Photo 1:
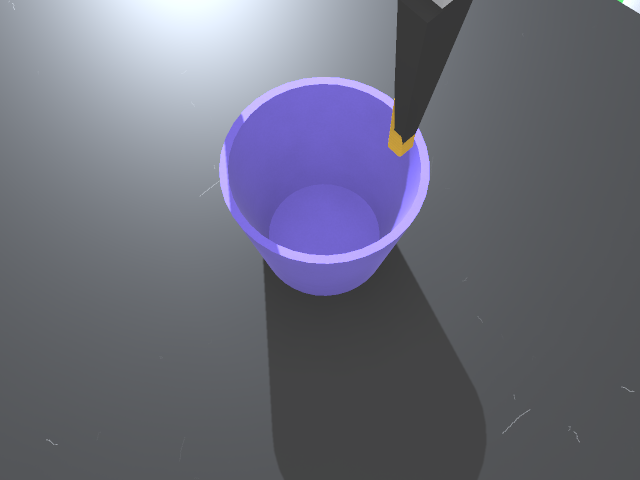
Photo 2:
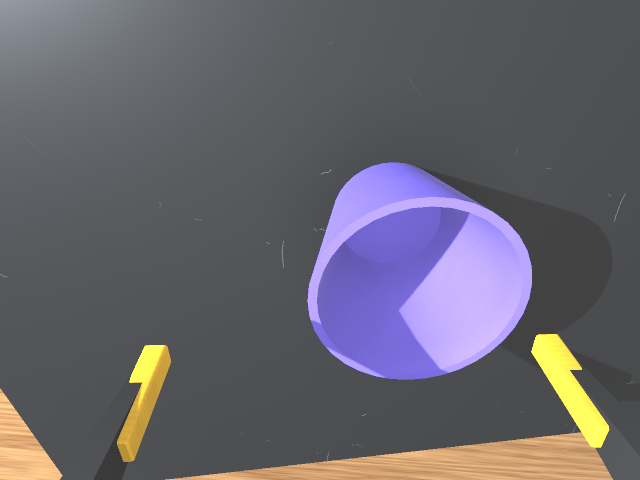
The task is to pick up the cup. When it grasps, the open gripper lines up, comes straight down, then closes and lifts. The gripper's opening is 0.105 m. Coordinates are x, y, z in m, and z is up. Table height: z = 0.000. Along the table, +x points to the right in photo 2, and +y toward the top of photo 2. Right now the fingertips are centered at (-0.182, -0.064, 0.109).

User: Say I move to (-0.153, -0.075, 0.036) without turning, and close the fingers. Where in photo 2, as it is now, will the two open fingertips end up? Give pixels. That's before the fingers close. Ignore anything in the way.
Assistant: (284, 252) and (519, 247)

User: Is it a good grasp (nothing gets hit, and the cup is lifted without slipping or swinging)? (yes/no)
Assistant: yes

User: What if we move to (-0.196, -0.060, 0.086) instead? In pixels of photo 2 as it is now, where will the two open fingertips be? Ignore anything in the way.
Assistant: (142, 293) and (462, 285)

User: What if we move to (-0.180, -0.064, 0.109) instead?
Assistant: (175, 353) and (538, 343)
